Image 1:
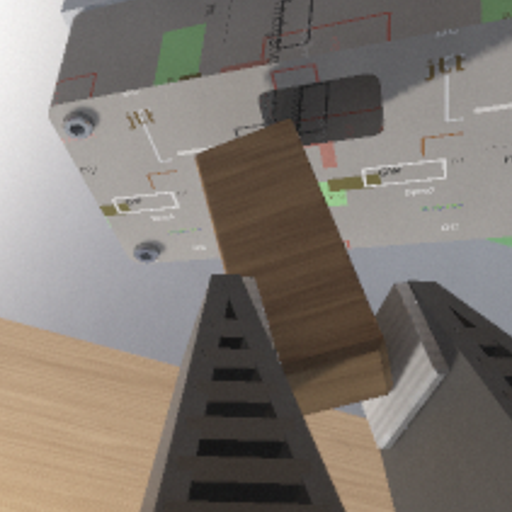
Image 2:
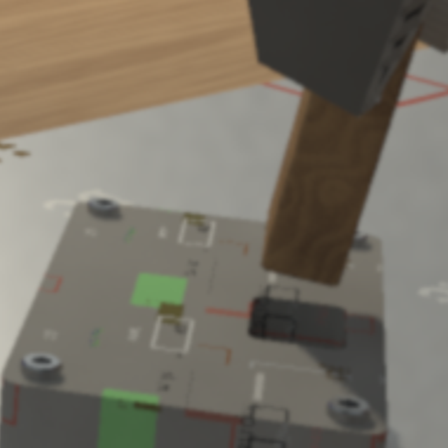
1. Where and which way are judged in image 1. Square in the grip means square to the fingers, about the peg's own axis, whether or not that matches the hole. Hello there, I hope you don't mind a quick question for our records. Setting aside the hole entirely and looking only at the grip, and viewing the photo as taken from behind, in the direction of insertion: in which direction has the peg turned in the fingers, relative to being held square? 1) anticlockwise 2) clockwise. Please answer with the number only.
1

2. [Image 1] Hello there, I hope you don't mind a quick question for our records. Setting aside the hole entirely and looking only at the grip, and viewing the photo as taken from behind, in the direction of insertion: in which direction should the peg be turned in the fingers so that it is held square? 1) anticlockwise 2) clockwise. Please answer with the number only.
2

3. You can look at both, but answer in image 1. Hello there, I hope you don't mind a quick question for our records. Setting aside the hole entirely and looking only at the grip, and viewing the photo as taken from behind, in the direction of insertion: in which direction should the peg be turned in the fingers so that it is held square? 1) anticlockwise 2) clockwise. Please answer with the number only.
2

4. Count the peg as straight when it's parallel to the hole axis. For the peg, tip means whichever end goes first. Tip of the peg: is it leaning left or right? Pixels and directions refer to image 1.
Left.

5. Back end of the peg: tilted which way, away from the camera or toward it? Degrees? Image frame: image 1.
Toward the camera, 13°

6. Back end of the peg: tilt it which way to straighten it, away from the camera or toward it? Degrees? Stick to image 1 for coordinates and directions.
Away from the camera, 13°

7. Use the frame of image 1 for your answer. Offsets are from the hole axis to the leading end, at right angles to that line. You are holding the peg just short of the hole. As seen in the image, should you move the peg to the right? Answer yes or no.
Yes

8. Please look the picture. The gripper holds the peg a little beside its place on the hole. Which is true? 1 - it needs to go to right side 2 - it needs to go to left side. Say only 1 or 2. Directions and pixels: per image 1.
1

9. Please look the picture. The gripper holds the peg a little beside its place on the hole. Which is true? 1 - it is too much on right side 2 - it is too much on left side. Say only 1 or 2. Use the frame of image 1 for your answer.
2

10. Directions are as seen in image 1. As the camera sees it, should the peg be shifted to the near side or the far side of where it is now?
the near side

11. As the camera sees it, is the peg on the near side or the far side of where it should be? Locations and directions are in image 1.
the far side
